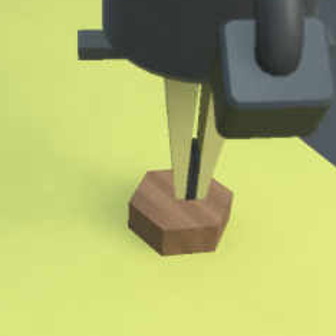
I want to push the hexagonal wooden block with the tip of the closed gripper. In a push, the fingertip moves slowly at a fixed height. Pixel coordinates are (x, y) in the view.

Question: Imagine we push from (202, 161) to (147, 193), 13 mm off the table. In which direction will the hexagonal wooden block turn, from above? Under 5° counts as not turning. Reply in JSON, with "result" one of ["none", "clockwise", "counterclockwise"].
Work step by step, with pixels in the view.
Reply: In the view, it goes mostly left.
The center of mass is at (180, 210). Projected to the push's height, it's at (180, 205).
The push's line passes above the center of mass.
Pushing left, above the center of mass, turns it counterclockwise.
Answer: {"result": "counterclockwise"}
